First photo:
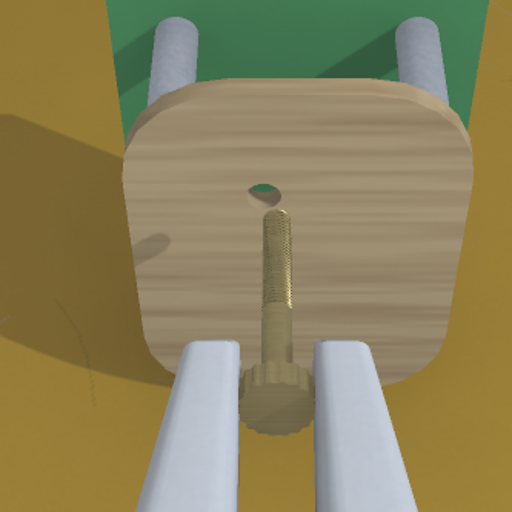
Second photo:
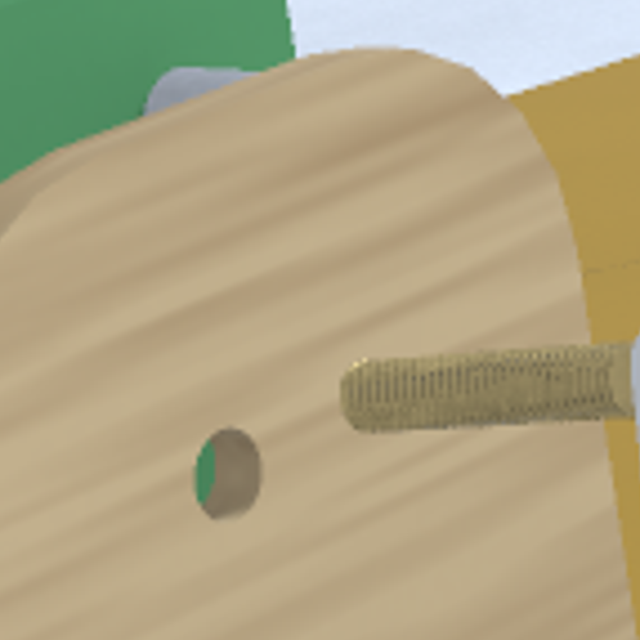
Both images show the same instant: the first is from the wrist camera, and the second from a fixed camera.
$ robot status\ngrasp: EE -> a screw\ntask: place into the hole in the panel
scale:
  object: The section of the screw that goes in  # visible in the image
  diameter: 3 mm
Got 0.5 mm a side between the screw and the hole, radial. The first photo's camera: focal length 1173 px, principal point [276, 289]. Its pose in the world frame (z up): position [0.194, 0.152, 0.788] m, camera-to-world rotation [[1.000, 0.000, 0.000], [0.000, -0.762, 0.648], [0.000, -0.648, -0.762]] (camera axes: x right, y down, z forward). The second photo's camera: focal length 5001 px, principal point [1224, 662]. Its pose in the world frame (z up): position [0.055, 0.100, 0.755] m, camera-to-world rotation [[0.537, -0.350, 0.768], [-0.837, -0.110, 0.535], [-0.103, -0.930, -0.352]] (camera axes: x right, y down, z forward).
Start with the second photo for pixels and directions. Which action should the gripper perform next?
Tilt the screw's back end 7.2 degrees down in the image and 3.0 degrees farther from the camera, pivoting on its leading end. Move the screw 3.8 mm down in the image. Then push it straight in.
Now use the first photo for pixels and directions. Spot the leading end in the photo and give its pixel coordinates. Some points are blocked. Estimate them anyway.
[276, 218]
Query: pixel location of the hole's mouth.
[263, 196]
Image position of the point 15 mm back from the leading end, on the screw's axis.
[276, 315]
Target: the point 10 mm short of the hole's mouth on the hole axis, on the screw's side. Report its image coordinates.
[263, 263]
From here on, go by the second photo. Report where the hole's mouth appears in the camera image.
[228, 475]
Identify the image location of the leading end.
[363, 397]
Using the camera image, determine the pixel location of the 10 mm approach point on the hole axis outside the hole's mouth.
[411, 498]
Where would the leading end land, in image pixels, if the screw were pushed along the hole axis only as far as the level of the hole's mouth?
[238, 383]
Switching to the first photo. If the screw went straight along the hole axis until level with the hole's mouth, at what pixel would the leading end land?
[276, 173]
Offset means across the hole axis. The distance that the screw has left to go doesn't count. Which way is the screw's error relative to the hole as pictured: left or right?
Right
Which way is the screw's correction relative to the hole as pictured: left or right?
Left
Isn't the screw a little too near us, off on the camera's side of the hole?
Yes
